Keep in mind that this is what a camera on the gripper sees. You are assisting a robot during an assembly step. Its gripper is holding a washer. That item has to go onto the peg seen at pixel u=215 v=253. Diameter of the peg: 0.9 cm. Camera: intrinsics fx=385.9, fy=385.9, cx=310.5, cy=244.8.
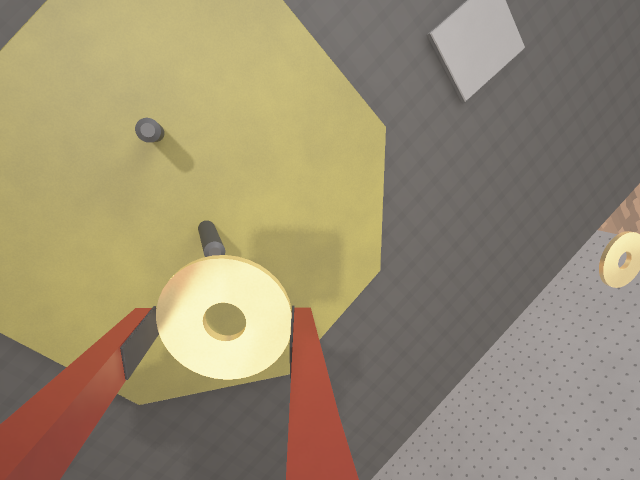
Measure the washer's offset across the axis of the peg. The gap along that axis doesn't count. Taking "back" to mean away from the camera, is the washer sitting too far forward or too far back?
too far back
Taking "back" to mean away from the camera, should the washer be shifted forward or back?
forward
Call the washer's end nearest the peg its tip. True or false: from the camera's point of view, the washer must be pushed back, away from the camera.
False
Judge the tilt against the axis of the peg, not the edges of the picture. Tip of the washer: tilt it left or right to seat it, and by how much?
Left by 18°
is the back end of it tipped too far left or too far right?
left
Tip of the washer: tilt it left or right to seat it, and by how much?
Left by 18°
